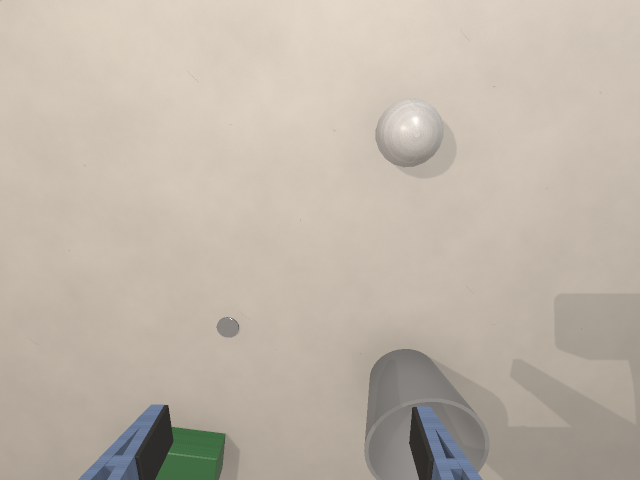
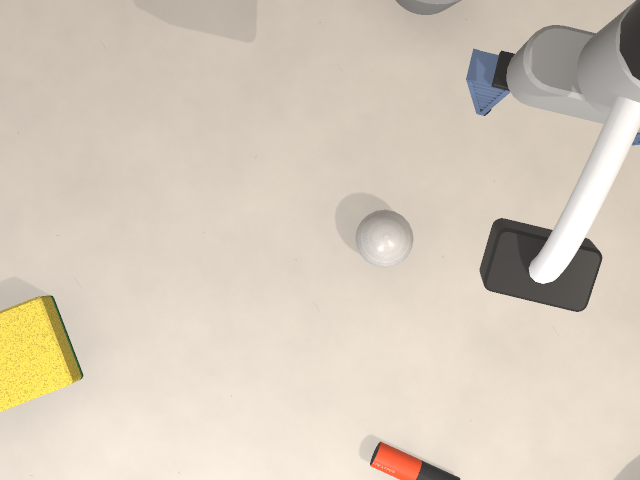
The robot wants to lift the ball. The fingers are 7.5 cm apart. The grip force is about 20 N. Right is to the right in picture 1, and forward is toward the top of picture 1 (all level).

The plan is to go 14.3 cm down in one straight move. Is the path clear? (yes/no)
yes
